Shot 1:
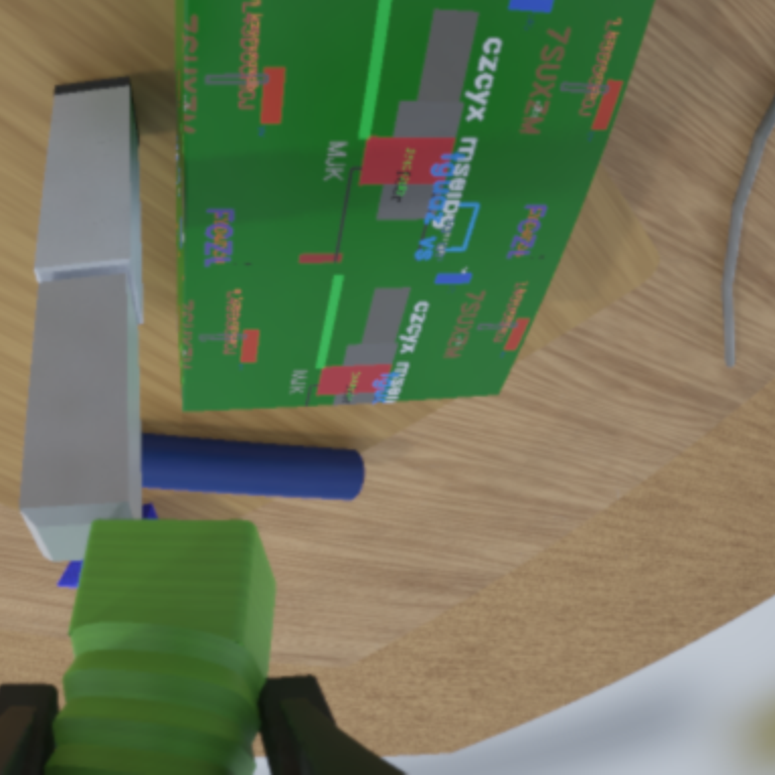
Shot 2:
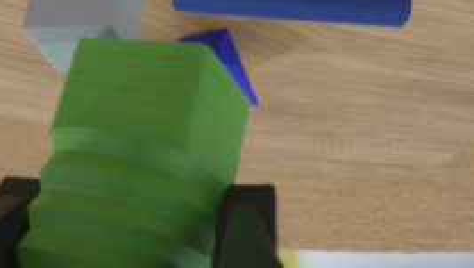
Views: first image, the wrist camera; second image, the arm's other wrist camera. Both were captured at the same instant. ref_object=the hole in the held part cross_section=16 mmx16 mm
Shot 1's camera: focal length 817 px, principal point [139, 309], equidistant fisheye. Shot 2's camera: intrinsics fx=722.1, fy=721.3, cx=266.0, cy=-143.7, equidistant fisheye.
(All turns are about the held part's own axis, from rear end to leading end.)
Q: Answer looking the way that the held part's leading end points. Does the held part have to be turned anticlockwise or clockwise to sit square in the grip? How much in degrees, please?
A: Clockwise, 15°
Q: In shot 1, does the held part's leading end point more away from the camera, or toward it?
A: Away
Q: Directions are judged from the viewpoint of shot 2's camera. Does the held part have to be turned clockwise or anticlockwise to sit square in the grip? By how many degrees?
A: Clockwise, 15°
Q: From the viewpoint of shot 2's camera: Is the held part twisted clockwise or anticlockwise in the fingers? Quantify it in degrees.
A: Anticlockwise, 15°
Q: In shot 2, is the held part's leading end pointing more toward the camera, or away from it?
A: Away
